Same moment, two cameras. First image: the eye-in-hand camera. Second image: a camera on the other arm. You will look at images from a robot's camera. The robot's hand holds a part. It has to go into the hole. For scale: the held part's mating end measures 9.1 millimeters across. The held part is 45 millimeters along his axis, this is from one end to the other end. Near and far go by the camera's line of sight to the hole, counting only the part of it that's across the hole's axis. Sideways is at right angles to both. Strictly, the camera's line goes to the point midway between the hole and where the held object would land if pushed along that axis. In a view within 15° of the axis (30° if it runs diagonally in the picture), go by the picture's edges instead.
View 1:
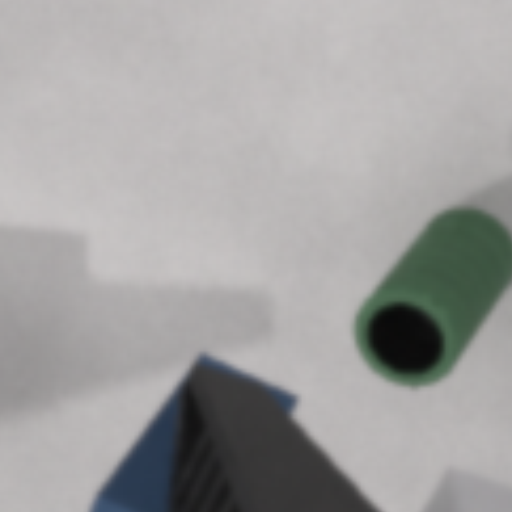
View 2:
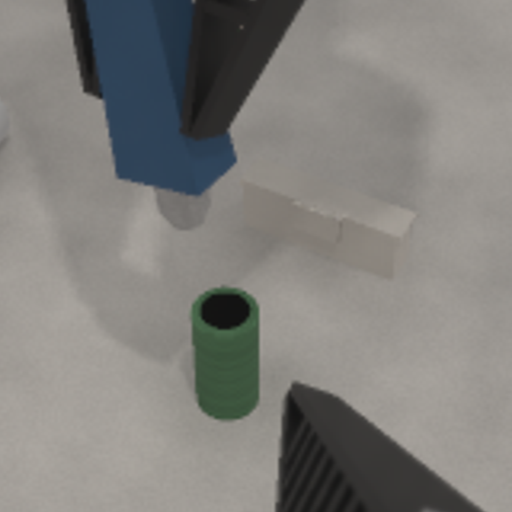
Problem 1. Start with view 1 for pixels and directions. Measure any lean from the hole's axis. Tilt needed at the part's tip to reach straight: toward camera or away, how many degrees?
Toward, 13°

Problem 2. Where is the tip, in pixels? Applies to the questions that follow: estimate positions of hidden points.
[245, 416]

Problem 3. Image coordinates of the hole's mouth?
[405, 339]

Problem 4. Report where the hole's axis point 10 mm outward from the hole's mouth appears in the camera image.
[378, 375]

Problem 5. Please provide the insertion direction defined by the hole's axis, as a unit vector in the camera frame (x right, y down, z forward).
[0.41, -0.45, 0.79]

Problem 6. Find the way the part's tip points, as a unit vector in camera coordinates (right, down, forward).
[0.29, -0.29, 0.91]

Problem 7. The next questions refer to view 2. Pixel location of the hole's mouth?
[225, 310]

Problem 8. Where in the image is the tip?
[188, 220]

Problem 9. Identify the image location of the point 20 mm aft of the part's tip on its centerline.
[164, 114]

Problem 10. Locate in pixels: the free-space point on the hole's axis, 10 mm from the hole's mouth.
[223, 273]

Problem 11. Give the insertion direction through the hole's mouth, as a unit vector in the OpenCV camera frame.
[0.01, 0.59, 0.80]

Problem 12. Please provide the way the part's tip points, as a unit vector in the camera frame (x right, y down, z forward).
[0.16, 0.72, 0.68]

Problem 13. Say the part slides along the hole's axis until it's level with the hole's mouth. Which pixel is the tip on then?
[195, 338]

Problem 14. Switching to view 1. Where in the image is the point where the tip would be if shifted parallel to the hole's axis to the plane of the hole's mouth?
[339, 303]
